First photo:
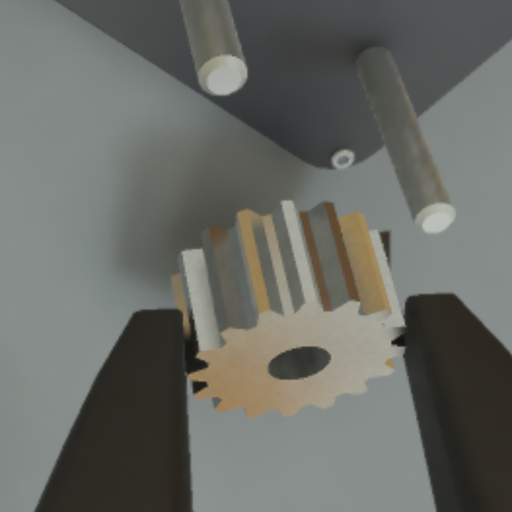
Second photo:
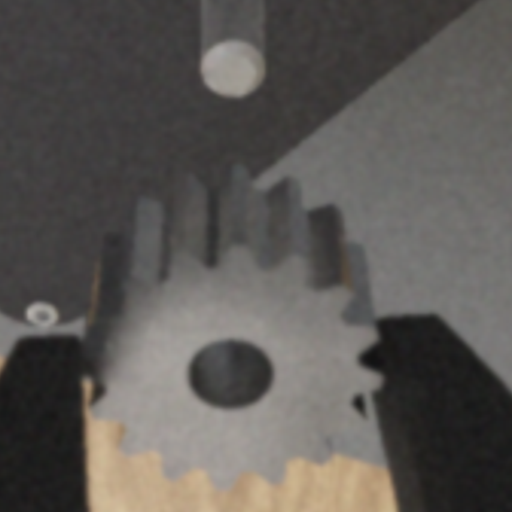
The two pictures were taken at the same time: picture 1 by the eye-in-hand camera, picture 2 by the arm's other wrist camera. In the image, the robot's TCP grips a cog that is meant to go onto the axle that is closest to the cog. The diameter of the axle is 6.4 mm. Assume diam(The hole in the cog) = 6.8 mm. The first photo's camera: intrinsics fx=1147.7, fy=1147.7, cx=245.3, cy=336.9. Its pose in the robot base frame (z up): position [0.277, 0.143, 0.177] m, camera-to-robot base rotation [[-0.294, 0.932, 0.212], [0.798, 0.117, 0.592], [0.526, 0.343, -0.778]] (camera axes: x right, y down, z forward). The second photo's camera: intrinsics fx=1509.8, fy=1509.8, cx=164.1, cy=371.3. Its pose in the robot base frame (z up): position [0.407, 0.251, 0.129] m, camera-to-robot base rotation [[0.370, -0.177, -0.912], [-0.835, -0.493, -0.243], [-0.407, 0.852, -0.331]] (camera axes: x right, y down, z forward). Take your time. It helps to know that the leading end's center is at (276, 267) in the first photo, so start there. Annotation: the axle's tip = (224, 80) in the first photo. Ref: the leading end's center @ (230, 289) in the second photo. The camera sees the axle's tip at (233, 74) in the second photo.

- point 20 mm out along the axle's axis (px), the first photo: (252, 189)
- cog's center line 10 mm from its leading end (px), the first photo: (294, 344)
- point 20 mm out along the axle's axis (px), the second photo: (234, 193)
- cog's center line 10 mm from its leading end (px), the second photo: (230, 357)
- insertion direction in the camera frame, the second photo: [0.03, -0.68, 0.73]
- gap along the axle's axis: 32.9 mm
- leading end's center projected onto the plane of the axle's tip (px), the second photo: (229, 77)
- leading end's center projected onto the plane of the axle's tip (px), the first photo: (227, 77)
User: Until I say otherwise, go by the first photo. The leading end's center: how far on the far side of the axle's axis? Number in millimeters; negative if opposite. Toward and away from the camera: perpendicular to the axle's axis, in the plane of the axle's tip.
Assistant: -0.3
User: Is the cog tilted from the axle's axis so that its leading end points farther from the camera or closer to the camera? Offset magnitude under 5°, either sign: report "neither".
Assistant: closer
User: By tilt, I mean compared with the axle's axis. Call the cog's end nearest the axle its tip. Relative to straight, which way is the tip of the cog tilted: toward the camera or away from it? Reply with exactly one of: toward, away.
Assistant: toward
